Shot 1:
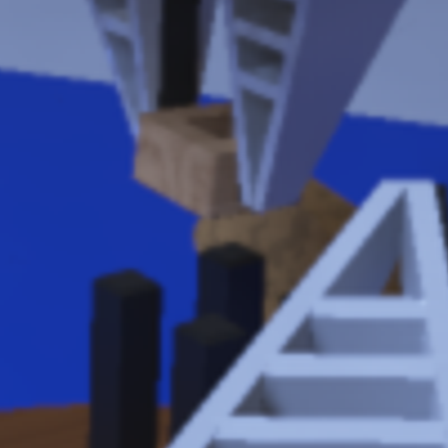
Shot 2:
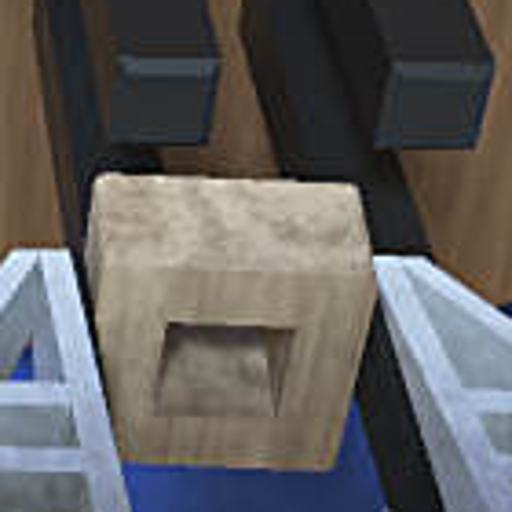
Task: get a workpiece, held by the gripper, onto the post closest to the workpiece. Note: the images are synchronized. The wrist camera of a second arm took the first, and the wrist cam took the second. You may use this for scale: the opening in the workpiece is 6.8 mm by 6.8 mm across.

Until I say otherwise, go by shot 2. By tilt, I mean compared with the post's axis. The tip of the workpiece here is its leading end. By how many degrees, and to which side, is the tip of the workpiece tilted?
3° to the right
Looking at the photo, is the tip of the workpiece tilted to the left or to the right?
To the right.
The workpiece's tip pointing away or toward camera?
toward
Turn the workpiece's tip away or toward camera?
away
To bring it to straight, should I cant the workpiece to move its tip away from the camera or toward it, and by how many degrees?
Tip away from the camera, 3°
